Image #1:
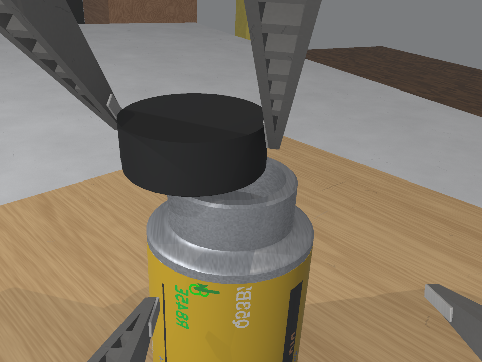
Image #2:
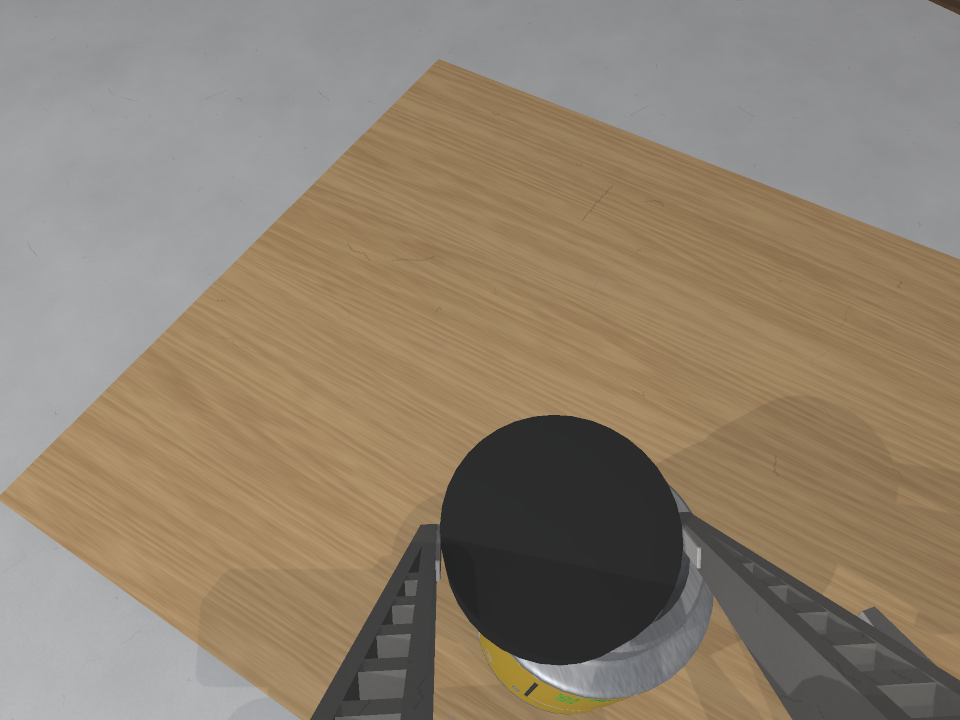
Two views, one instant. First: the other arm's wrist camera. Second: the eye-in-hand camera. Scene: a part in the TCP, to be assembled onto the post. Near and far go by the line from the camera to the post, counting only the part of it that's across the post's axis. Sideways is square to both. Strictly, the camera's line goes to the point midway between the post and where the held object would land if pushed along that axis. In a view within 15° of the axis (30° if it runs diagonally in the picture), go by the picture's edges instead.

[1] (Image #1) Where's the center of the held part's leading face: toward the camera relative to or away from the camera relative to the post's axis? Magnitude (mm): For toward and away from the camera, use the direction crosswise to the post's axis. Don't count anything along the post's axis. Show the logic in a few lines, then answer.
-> Image #1: bottom at [194, 162], post at [232, 174]
Image #2: bottom at [552, 546], post at [609, 546]
Let g be the gap along the axis, d the offset away from image #1's camera, and s the offset to the right in image #1
s ≈ -12.9 mm
In image #1 it looks 3.7 mm out along the axis: 0.91 g + 0.42 d + 0.02 s = 3.7
In image #2 it looks -10.1 mm across the axis (right is positive): -0.82 d + 0.57 s = -10.1
Solving: g = 2.8 mm, d = 3.4 mm
So: away, 3.4 mm

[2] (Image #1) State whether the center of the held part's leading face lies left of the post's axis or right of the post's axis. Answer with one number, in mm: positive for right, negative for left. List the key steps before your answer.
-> Bottom at [194, 162], post at [232, 174]
Gap along the axis ≈ 2.8 mm
Pushed straight on, it lands at [194, 169]
Its miss has a component of 37.9 px left
Scale that way ≈ 2.93 px/mm
Offset = 37.9 / 2.93 = 12.9 mm
So: -12.9

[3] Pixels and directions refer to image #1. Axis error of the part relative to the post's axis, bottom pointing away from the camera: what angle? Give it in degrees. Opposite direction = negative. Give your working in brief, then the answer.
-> If it were straight, the part would be seen about 67° from end-on
It's seen about 65° from end-on
Its back end leans 67 - 65 = 2° toward the camera, so its bottom points away from the camera
So: 2

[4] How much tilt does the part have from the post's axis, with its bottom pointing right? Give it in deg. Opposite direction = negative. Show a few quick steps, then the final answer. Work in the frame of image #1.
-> Bottom at [194, 162]
10 mm back along its center line: [194, 135]
If it were straight, that would be at [195, 134]
The difference has a component of 0.6 px left
At about 3.02 px/mm, that's 0.6 / 3.02 = 0.2 mm
Its back end leans asin(0.2 / 10) = 1° that way, so its bottom points right
So: 1
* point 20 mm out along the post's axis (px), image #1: [235, 118]
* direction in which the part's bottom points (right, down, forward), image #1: [-0.03, 0.89, 0.46]
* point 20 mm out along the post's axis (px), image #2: [627, 519]
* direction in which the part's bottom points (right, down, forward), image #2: [0.00, 0.49, 0.87]
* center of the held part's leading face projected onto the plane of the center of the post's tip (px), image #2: [551, 549]

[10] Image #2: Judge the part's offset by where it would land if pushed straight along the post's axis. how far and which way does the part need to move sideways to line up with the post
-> 11.0 mm right
